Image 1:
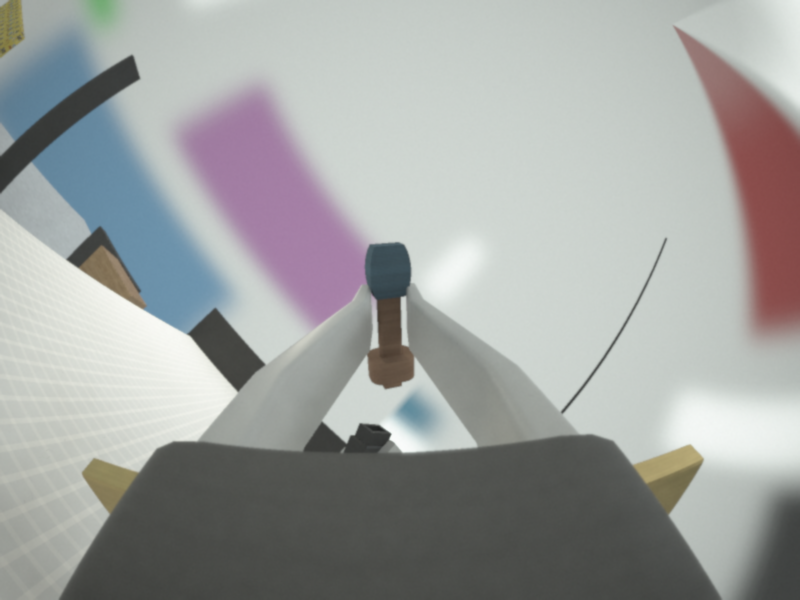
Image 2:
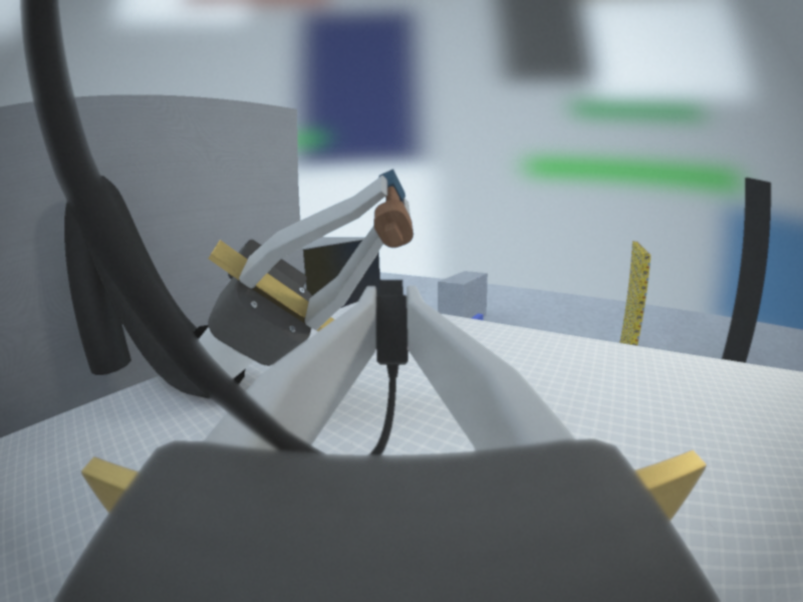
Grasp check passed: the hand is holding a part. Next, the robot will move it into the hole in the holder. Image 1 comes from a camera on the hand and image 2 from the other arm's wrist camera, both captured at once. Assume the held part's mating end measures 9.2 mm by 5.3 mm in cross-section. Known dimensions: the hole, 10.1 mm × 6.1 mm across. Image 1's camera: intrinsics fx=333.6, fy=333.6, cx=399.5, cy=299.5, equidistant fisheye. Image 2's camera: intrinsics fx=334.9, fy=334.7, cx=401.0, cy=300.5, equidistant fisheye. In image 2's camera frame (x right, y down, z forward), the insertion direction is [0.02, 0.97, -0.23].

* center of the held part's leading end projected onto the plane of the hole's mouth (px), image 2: (394, 283)
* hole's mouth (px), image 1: (376, 428)

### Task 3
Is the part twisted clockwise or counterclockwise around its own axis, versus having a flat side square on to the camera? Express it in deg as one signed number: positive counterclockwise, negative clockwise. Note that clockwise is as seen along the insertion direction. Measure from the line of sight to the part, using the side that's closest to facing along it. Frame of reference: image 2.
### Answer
-23.0

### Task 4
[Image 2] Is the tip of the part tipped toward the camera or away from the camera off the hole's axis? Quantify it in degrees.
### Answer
32.4 deg toward

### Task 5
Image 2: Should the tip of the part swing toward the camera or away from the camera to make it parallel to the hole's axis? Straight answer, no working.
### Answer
away

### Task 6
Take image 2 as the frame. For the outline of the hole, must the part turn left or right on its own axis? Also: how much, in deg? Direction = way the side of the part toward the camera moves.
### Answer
23.7 deg right
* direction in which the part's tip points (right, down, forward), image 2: [0.04, 0.70, -0.72]
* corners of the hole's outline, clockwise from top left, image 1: (365, 425), (378, 426), (386, 431), (372, 430)
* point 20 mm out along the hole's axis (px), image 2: (391, 244)
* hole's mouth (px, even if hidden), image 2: (391, 284)
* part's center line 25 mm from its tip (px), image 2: (393, 212)
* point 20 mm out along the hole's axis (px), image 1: (390, 393)
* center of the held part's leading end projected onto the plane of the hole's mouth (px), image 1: (374, 427)
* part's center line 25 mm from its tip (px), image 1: (390, 341)

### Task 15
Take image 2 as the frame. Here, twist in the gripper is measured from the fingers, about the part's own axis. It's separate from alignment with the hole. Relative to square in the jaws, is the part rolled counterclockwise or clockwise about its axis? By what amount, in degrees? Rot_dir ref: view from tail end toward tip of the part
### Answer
16.9 deg counterclockwise
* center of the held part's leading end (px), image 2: (394, 236)
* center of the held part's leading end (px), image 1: (391, 385)
